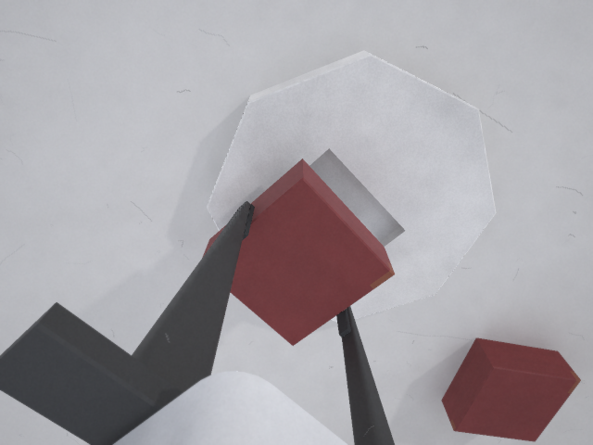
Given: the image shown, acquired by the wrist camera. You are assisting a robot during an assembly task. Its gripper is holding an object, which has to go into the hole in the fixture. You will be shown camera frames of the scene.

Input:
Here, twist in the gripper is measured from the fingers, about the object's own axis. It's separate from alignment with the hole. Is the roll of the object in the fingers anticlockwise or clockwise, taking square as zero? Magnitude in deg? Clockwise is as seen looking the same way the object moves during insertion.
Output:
0°

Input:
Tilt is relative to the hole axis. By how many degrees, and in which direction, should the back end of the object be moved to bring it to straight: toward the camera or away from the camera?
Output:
2°, away from the camera

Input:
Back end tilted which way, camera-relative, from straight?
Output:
Toward the camera.
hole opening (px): (323, 229)
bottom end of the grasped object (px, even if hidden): (297, 242)
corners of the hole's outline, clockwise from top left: (239, 227), (329, 148), (405, 230), (318, 296)
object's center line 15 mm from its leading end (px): (297, 258)
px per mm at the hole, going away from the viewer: 1.8
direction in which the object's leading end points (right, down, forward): [0.00, -0.43, 0.90]
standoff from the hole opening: 12 mm
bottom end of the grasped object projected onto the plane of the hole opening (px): (296, 229)
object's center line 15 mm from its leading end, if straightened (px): (298, 259)
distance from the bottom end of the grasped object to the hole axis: 13 mm
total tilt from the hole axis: 3°
